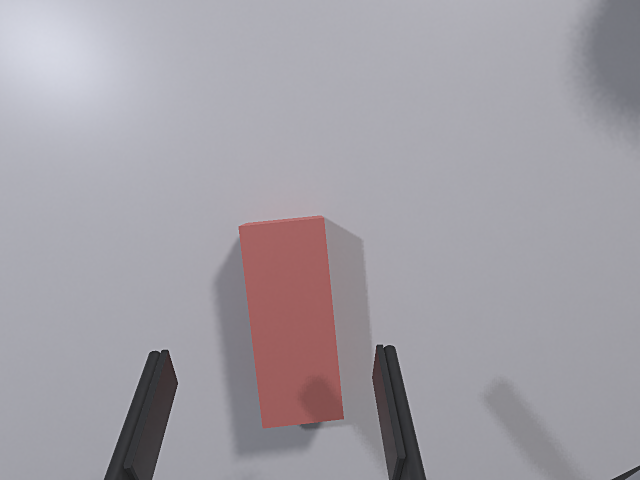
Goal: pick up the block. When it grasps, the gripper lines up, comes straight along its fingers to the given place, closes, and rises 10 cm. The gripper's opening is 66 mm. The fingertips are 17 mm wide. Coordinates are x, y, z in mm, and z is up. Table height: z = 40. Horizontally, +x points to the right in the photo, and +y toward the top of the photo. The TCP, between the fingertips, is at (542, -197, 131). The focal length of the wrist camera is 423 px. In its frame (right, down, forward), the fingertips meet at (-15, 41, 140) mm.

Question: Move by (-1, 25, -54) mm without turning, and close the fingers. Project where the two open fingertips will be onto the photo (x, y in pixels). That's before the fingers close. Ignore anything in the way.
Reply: (206, 265) and (352, 262)

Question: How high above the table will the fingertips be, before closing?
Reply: 37 mm

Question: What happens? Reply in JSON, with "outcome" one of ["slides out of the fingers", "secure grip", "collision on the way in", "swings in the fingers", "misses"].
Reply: {"outcome": "misses"}
